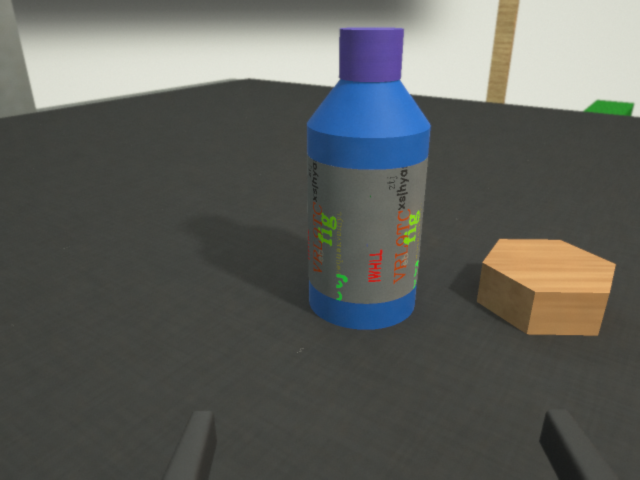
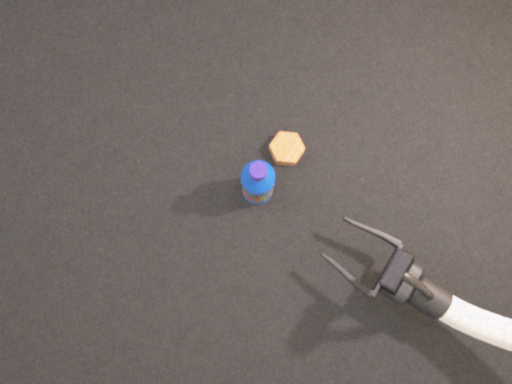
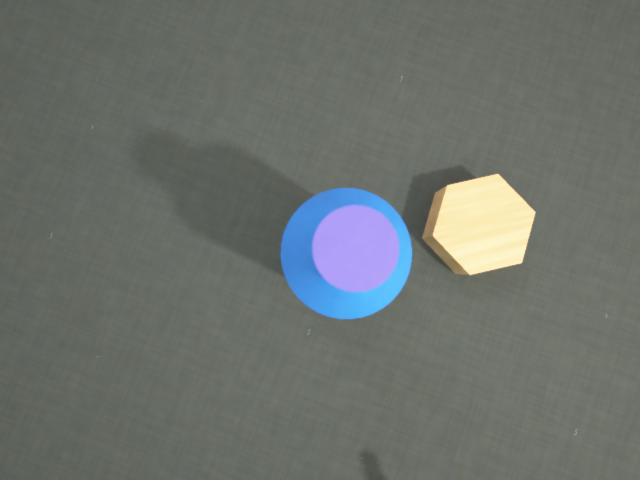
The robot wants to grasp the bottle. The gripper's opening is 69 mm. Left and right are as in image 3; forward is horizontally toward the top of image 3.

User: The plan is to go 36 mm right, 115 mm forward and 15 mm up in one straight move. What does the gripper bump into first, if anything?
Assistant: Nothing
